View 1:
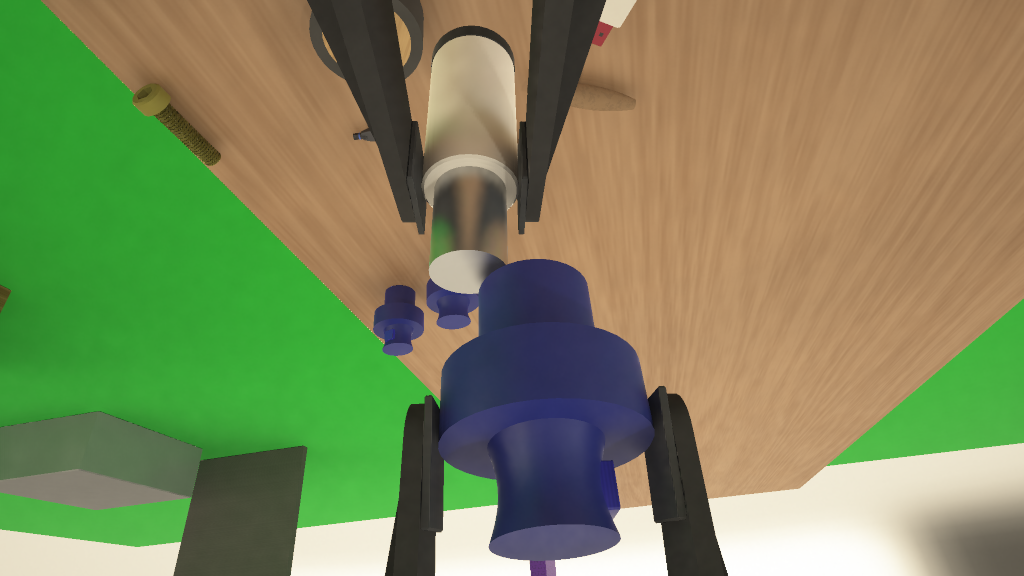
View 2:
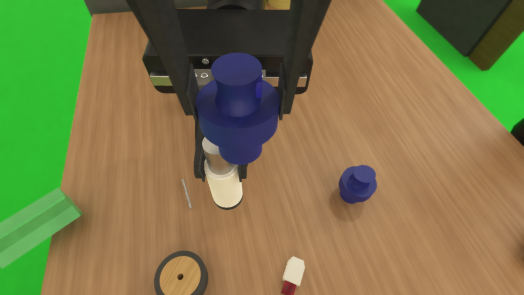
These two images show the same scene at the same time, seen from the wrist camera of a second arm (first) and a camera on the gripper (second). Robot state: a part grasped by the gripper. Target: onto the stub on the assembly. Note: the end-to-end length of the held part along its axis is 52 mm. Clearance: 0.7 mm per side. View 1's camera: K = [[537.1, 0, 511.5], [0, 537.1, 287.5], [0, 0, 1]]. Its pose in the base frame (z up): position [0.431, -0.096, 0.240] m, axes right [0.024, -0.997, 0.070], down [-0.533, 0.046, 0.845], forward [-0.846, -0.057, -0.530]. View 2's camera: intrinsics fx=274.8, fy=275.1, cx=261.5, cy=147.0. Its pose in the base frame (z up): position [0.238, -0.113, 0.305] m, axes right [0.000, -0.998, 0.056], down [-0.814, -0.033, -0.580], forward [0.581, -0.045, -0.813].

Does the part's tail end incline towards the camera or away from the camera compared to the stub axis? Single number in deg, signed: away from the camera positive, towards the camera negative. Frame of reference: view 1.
-6

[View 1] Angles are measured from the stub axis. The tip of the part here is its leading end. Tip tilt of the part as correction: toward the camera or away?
As correction, the tip should be tilted 6° toward the camera.

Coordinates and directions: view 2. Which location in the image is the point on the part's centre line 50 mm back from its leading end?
(236, 71)

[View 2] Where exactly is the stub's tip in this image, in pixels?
(216, 142)

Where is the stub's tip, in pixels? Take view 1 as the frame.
(468, 273)

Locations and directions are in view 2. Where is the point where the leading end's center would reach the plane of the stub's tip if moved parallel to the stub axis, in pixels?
(240, 150)

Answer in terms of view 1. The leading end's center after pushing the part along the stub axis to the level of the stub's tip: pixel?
(532, 286)

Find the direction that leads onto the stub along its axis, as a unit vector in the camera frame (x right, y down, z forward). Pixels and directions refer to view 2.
[-0.01, 0.58, 0.82]

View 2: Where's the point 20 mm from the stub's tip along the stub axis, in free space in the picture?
(212, 119)

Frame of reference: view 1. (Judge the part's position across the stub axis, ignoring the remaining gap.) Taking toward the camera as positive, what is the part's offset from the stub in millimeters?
-6 mm

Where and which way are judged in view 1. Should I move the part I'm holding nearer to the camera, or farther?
I should move it nearer.

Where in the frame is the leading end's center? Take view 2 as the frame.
(240, 148)

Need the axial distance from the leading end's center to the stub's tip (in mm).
2 mm

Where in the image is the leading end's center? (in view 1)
(533, 293)

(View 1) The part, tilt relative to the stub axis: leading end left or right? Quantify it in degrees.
left, 1°

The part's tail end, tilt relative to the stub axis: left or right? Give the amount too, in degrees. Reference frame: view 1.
right, 1°

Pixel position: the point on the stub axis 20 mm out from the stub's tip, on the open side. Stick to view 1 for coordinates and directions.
(466, 357)

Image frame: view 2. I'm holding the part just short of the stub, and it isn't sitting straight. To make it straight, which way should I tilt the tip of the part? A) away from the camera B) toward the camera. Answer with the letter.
A

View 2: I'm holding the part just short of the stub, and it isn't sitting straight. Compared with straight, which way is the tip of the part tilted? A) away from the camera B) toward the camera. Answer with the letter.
B
